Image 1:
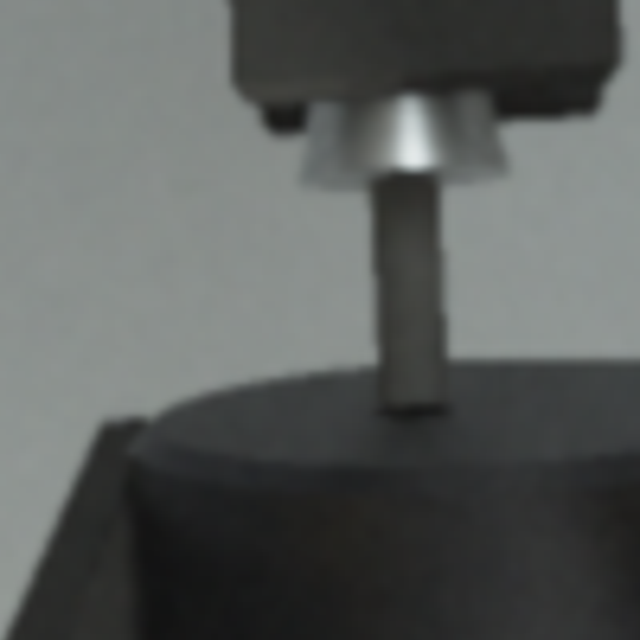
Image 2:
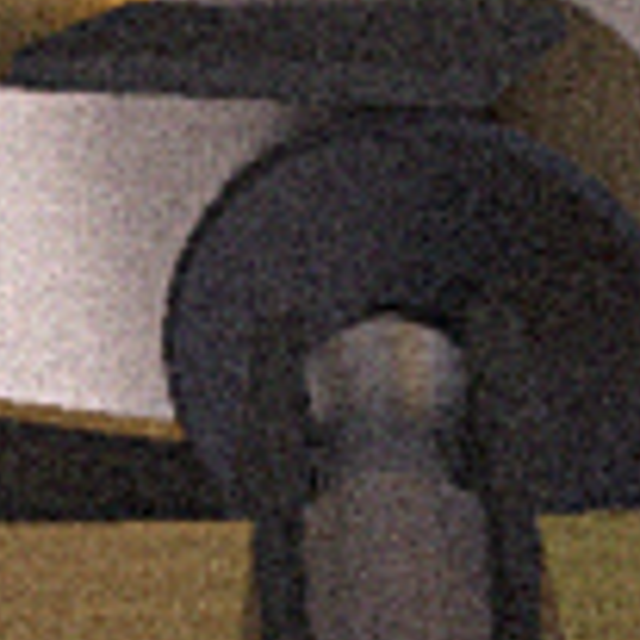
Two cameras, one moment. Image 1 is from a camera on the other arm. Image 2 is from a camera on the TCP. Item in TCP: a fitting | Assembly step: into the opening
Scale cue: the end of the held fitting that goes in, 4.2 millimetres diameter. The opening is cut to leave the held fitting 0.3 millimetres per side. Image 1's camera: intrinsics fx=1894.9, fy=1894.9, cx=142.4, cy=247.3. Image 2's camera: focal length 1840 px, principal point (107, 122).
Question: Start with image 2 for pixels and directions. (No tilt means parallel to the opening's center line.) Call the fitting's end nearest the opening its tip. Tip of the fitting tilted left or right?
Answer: Left
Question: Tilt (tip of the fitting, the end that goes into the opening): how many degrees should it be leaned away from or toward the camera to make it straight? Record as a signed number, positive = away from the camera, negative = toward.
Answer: -3.0°
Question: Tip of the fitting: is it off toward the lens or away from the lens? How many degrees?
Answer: Away from the lens, 3.0°
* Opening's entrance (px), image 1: (414, 410)
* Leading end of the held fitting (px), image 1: (414, 404)
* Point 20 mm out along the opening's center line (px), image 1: (394, 73)
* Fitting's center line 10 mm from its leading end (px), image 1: (406, 236)
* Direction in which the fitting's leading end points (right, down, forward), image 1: [0.04, 1.00, -0.08]
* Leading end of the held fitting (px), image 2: (384, 335)
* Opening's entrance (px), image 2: (385, 333)
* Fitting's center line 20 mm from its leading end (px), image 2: (390, 449)
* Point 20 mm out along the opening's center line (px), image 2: (344, 444)
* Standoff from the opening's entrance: 0.4 mm
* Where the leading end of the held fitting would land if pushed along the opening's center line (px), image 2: (385, 333)
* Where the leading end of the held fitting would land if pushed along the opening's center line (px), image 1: (415, 411)
